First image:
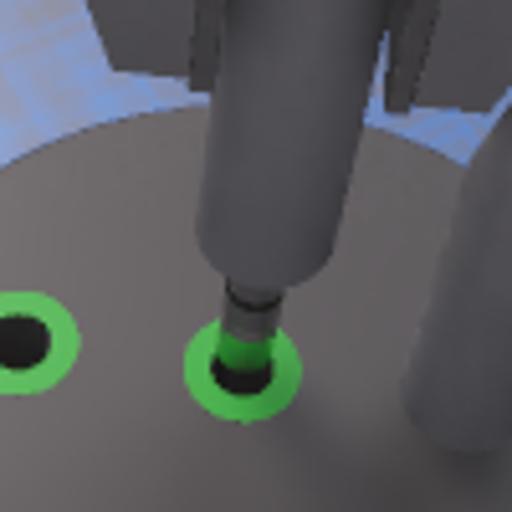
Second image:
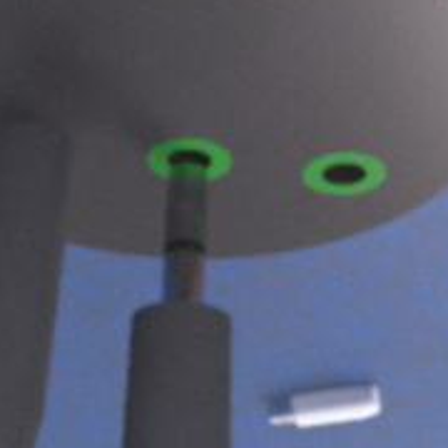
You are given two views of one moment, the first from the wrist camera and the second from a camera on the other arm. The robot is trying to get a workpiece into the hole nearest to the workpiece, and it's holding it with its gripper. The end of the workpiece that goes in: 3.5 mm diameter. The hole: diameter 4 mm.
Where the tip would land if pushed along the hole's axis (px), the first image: (243, 352)
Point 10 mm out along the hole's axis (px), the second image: (184, 266)
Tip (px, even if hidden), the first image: (243, 351)
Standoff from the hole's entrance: 0.2 mm
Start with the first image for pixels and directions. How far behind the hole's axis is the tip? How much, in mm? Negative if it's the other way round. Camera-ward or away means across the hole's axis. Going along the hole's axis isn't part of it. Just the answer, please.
1.1
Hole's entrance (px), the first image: (242, 368)
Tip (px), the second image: (188, 168)
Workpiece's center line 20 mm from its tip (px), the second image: (178, 396)
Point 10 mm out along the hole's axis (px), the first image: (257, 283)
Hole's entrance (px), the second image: (189, 160)
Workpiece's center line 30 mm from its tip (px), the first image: (297, 53)
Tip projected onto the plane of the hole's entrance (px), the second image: (188, 166)
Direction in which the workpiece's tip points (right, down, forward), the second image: [0.03, -0.81, 0.58]
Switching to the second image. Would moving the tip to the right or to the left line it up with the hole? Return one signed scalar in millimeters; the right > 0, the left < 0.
0.1
